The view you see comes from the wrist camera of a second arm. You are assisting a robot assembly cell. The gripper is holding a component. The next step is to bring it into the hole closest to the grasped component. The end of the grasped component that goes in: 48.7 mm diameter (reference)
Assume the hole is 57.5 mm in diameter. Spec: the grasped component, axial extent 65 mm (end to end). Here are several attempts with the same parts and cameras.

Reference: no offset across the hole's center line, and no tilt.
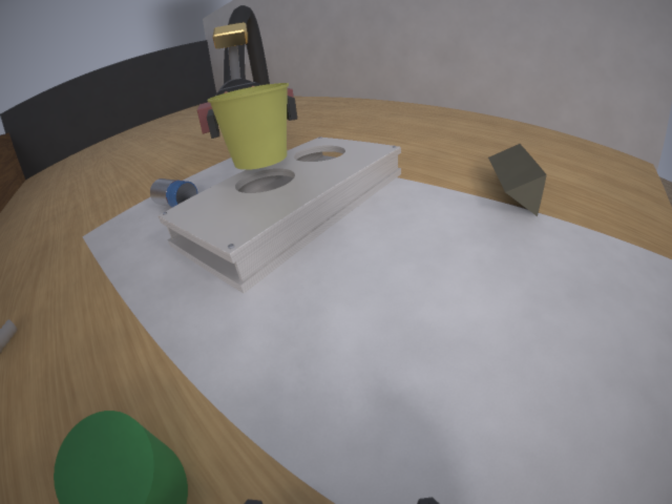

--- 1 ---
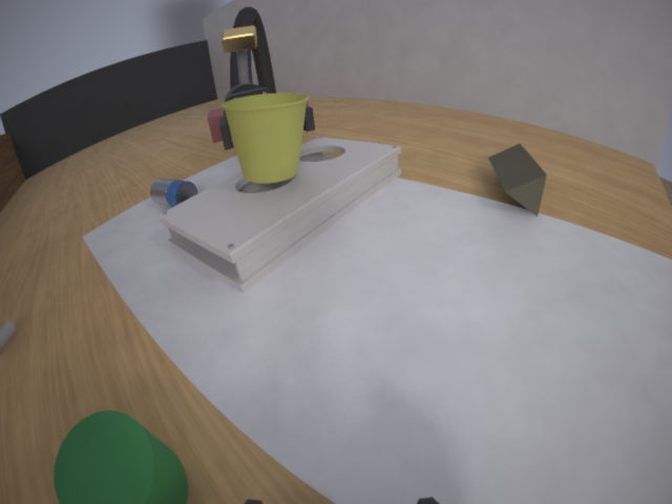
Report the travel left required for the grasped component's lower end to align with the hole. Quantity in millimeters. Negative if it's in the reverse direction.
6.8

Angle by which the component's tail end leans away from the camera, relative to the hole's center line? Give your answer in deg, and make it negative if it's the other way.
-2

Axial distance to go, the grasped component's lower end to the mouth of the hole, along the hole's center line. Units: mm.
11.7 mm

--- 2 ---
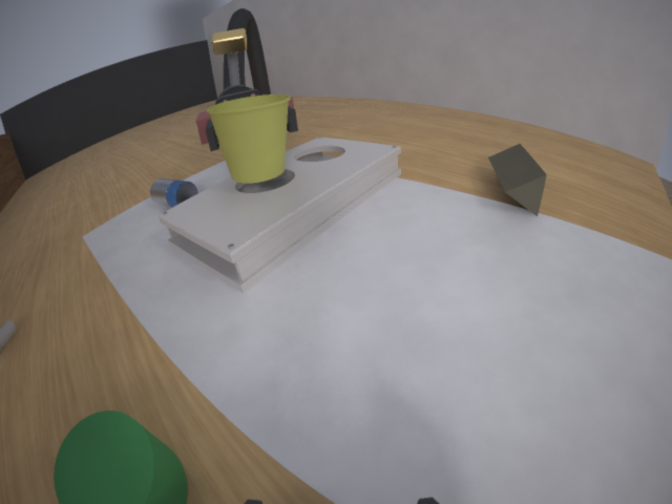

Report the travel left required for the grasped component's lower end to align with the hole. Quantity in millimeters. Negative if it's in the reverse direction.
-4.7

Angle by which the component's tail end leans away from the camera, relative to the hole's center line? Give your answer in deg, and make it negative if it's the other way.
-2

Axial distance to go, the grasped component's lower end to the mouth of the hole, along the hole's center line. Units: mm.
11.3 mm

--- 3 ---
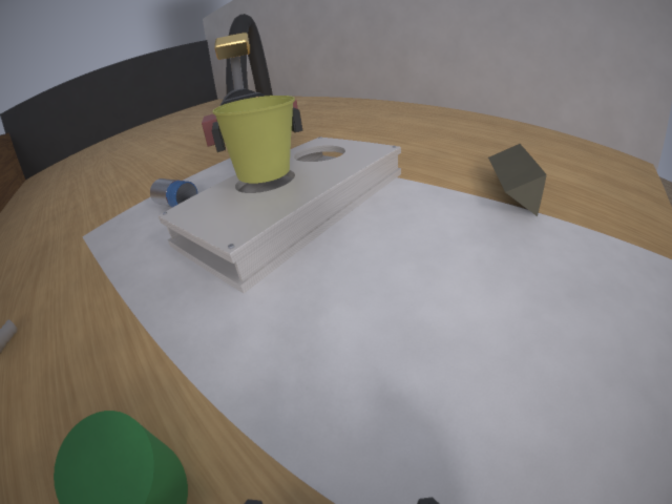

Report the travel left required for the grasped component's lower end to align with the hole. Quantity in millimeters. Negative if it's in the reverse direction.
0.2

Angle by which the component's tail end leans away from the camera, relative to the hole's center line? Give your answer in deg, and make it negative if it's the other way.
-2

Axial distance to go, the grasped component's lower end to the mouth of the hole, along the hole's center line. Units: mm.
8.8 mm

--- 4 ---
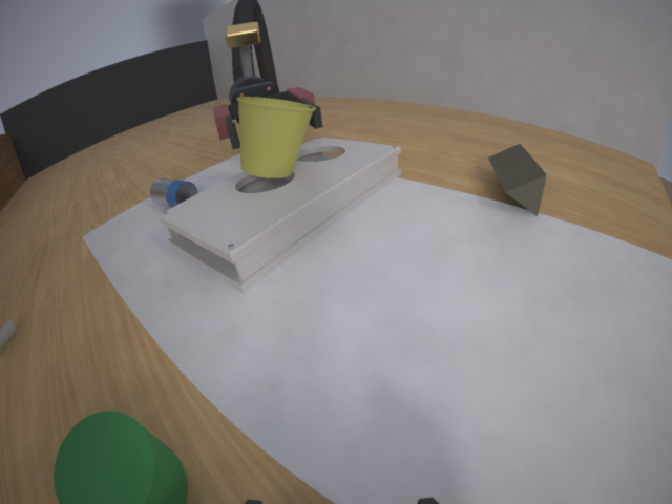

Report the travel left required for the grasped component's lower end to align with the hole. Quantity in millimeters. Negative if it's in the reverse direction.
3.5

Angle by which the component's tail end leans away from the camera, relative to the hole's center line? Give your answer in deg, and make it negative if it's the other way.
1

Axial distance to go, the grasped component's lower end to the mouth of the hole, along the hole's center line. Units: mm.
7.5 mm

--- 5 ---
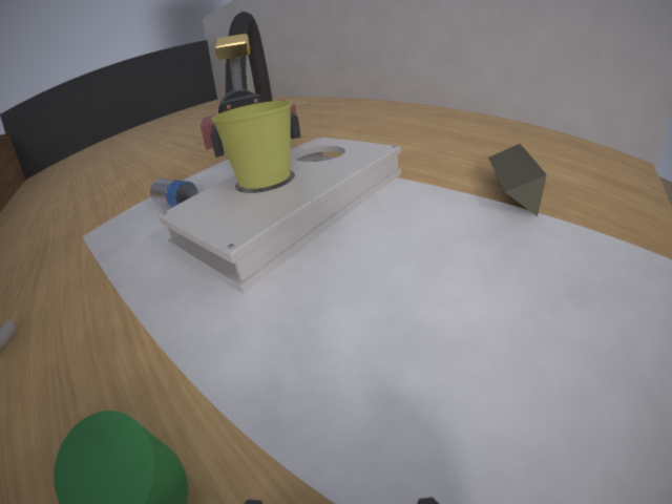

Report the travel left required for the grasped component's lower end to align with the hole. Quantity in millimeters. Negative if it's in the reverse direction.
0.3

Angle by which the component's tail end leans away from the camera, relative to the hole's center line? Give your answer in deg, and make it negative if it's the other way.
0

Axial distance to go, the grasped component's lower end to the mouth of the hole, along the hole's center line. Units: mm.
3.5 mm

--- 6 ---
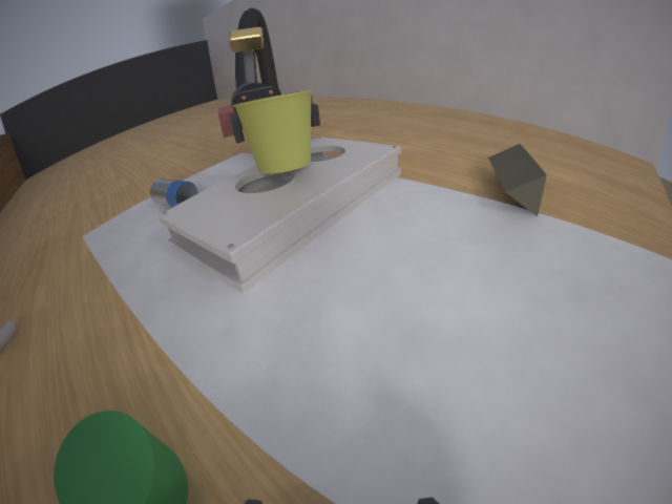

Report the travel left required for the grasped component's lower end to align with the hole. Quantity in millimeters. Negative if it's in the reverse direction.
20.6

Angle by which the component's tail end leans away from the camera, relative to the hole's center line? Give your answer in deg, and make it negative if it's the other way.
6

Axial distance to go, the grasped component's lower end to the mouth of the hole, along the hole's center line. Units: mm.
10.2 mm

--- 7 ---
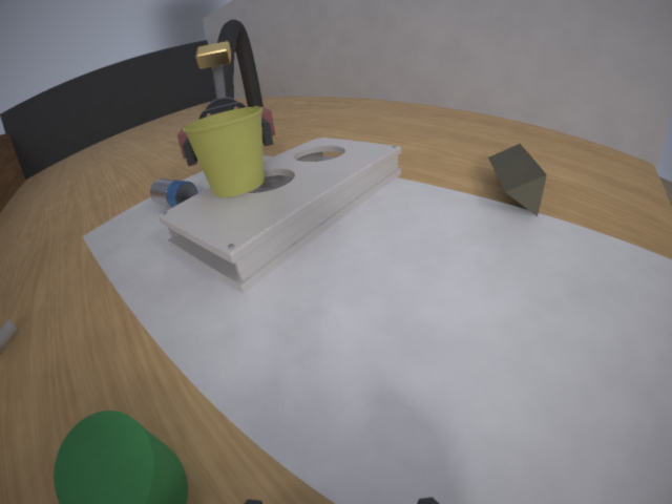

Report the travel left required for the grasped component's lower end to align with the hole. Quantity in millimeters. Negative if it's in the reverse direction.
-24.8

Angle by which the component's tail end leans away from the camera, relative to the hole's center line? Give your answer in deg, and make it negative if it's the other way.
0

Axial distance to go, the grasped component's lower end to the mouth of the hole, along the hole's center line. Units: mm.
2.5 mm
